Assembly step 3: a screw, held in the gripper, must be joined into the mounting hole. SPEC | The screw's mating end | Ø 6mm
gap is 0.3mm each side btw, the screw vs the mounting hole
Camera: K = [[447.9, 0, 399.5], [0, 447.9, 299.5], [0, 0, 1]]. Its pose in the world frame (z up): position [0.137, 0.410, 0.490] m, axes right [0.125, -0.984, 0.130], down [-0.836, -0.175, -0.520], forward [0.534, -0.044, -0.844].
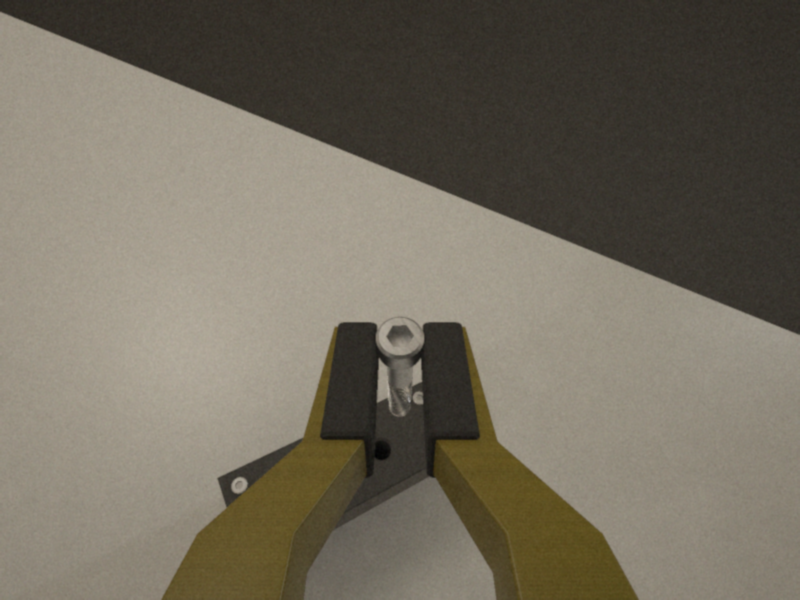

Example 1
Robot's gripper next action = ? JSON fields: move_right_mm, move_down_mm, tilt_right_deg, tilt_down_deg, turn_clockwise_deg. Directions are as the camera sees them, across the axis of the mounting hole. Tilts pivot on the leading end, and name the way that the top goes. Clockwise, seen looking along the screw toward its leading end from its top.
{"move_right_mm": -1.3, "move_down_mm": 2.6, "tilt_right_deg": 7, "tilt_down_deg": 1, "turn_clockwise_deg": 0}
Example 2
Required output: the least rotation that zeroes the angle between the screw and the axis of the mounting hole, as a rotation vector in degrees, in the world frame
[7, 0, 0]
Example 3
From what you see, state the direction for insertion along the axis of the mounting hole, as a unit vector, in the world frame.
[0.00, 0.00, -1.00]
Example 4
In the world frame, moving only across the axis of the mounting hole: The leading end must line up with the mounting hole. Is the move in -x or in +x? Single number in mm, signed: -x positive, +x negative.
3
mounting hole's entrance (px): (381, 449)
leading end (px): (400, 406)
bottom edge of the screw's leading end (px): (400, 416)
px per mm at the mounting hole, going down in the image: 3.1
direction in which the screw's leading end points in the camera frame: [0.00, 0.54, 0.84]
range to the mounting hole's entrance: 15.8 cm
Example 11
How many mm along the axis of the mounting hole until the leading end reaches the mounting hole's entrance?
Unclear when looking along the axis: about 24 to 41 mm. A look from the side would settle it.
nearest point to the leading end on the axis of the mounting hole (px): (395, 415)
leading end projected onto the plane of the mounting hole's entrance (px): (385, 441)
